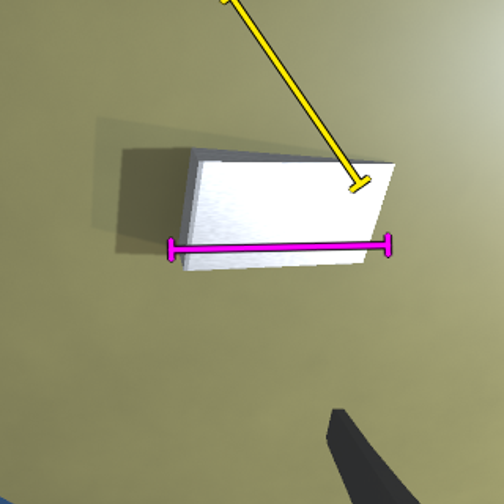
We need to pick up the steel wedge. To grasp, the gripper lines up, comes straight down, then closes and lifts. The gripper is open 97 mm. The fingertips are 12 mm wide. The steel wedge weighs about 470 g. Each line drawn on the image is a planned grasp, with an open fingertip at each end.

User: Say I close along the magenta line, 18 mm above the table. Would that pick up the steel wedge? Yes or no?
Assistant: No
